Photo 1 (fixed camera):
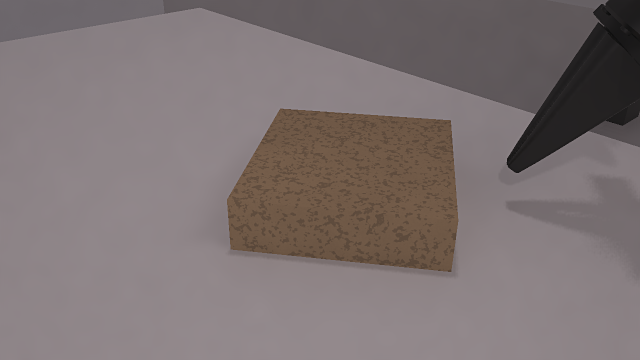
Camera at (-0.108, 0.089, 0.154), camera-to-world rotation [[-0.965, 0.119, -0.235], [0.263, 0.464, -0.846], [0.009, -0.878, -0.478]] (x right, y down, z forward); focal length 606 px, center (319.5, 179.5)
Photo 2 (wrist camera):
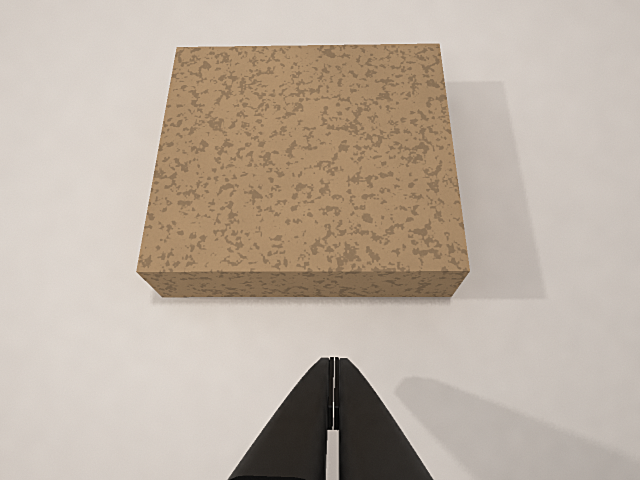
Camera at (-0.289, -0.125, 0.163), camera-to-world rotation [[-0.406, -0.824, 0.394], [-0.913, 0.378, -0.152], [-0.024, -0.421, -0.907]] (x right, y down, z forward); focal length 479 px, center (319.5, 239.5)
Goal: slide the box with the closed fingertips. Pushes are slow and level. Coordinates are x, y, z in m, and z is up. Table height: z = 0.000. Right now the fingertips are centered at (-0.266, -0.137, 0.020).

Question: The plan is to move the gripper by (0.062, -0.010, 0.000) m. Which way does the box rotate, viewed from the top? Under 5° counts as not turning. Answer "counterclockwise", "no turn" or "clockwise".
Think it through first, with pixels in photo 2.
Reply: The push goes from (334, 366) to (285, 190).
In photo 2, it goes mostly up.
The center of mass is at (306, 165). Projected to the push's height, it's at (305, 153).
The push's line passes left of the center of mass.
Pushing up, left of the center of mass, turns it clockwise.
Answer: clockwise
